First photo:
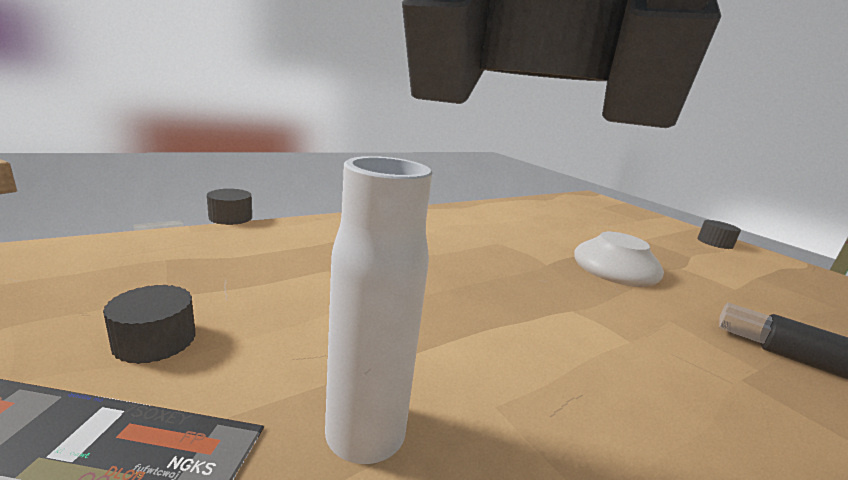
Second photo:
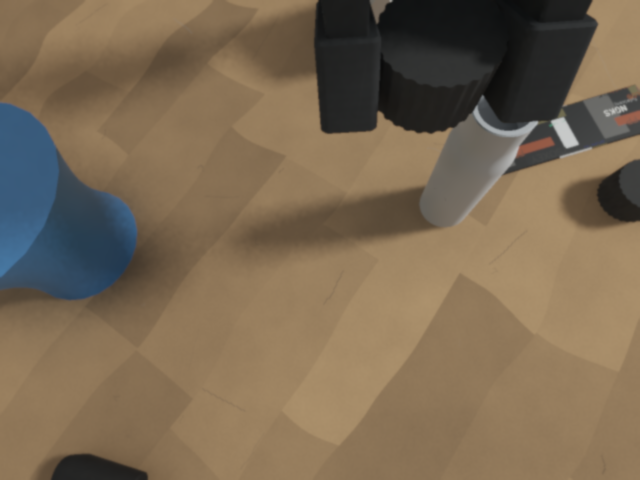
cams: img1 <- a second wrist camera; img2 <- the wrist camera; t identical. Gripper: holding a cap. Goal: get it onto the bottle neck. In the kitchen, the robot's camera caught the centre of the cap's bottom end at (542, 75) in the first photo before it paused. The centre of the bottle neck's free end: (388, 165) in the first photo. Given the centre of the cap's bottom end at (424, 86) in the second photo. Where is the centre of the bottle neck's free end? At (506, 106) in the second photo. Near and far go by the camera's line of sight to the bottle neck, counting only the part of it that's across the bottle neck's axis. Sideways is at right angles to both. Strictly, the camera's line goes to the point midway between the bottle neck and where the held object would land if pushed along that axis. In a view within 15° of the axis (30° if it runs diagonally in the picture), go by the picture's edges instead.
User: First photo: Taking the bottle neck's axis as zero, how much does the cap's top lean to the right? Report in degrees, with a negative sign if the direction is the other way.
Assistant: -1.4
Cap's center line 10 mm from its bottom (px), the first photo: (554, 9)
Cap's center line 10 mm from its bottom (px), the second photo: (436, 46)
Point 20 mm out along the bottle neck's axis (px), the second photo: (546, 43)
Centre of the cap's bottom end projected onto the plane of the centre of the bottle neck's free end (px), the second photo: (410, 137)
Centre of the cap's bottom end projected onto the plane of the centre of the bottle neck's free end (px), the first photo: (519, 183)
